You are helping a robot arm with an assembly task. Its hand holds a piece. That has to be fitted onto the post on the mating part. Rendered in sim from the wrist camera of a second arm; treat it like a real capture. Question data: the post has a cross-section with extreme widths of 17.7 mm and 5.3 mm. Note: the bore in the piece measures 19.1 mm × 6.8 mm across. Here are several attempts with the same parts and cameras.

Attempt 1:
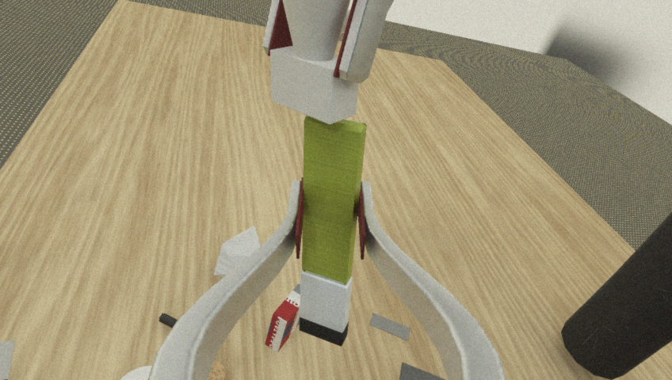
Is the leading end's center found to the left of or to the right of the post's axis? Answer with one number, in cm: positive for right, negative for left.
-0.67
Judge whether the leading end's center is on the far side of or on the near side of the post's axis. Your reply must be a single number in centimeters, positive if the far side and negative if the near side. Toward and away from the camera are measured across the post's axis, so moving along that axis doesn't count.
0.06
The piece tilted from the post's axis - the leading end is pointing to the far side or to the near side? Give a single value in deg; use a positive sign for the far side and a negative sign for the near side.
0
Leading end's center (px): [312, 107]
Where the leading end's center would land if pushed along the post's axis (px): [312, 117]

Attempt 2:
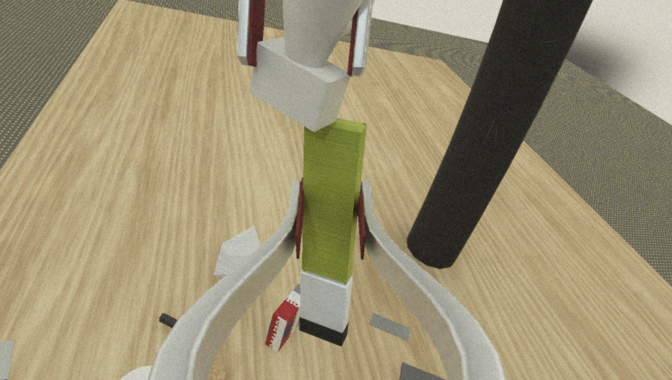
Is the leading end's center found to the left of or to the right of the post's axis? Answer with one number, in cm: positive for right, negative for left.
-1.24
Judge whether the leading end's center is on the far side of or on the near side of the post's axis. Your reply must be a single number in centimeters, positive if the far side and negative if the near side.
-0.04
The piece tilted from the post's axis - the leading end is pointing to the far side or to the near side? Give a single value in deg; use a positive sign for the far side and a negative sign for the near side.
7
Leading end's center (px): [292, 106]
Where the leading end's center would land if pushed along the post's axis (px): [292, 118]

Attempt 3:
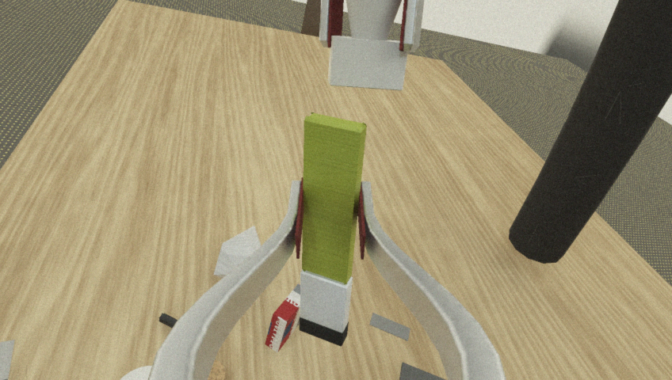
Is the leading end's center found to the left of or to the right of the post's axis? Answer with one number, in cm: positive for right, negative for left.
0.81
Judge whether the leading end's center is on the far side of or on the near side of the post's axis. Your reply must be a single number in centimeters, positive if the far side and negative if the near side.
2.26
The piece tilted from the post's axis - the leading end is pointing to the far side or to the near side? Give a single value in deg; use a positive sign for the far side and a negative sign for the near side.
-9
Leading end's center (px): [364, 85]
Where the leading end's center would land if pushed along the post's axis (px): [363, 96]

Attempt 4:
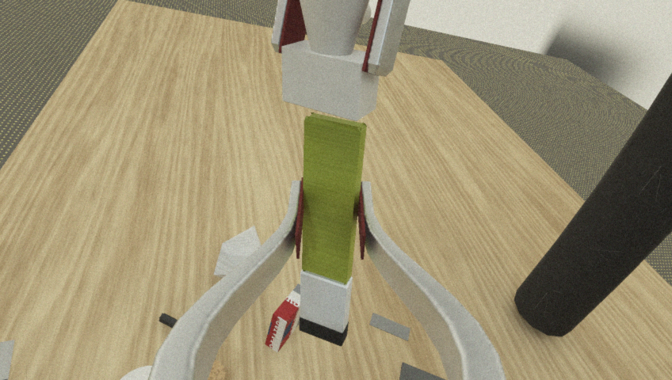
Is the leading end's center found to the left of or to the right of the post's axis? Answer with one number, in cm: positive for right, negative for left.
-0.22
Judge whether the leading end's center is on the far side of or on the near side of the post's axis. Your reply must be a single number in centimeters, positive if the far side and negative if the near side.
-0.43
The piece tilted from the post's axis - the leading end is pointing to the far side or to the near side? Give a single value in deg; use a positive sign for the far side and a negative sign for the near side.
0
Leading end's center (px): [328, 105]
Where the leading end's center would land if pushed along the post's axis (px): [327, 125]

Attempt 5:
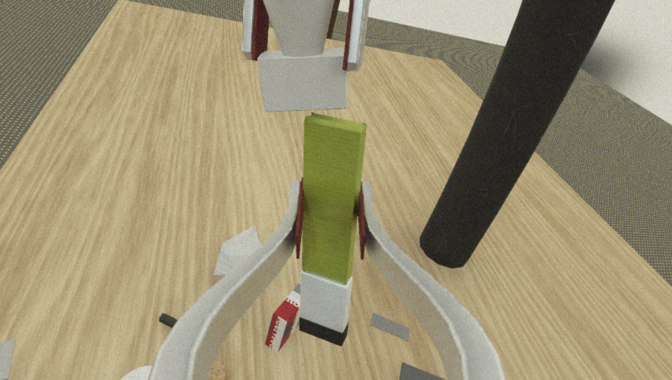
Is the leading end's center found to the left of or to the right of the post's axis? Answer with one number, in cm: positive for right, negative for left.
-0.86
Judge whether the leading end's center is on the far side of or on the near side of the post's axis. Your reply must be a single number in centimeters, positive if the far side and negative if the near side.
0.38
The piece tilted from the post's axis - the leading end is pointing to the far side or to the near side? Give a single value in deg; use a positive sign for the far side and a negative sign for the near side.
-2
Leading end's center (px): [306, 104]
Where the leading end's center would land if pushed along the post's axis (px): [306, 113]

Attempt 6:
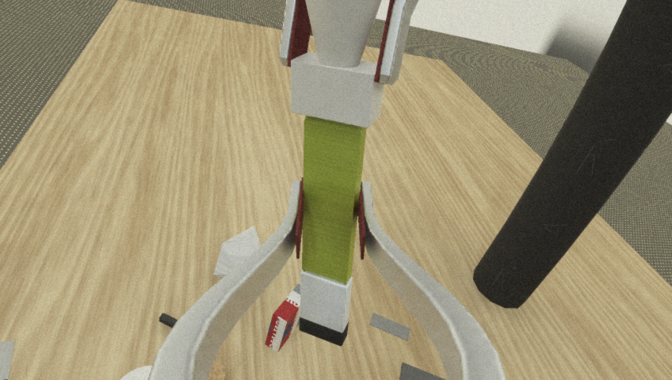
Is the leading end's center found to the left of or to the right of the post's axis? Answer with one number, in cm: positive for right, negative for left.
0.00
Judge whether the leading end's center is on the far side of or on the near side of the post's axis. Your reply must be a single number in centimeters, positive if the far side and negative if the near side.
0.00
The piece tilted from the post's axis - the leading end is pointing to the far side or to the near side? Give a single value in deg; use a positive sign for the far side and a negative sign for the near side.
0
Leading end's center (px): [335, 113]
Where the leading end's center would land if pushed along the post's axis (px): [335, 119]

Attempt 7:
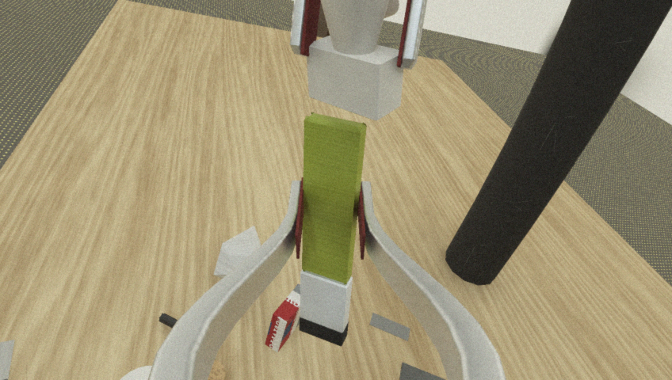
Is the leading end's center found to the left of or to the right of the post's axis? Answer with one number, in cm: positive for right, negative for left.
0.47
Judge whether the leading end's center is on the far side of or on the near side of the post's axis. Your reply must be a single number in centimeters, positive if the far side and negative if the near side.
-0.37
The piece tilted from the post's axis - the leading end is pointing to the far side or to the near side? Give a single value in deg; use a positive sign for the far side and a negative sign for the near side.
5
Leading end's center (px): [353, 101]
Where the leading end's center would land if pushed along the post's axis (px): [351, 125]
